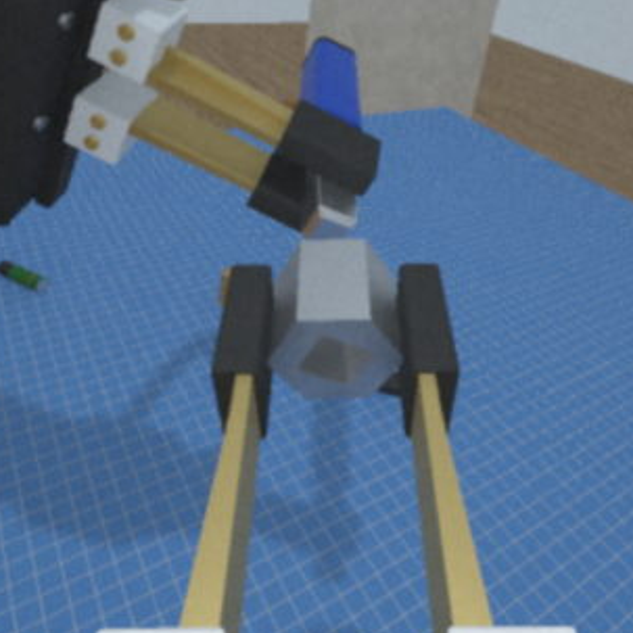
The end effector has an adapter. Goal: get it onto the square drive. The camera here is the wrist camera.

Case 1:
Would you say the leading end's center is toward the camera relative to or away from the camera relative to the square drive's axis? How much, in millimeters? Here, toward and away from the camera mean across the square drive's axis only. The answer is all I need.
toward, 2.6 mm
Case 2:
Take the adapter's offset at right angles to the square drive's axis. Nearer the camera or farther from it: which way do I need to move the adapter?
Farther from it.
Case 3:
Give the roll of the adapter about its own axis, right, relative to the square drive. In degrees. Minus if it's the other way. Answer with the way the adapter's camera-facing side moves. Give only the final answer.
1
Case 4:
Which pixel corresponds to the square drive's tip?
x=329, y=233
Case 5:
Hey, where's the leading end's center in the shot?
x=334, y=278
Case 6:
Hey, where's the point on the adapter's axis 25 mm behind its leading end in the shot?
x=335, y=357
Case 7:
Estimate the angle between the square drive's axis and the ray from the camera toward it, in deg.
39 degrees
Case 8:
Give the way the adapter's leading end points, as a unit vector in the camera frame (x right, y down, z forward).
[-0.01, -0.59, 0.81]
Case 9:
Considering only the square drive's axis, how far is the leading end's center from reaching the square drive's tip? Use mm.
21.3 mm
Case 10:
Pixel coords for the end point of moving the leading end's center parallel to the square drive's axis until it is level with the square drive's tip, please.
x=333, y=226
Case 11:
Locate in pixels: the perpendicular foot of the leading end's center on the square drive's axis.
x=329, y=285
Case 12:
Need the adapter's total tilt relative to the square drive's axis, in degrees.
0 degrees
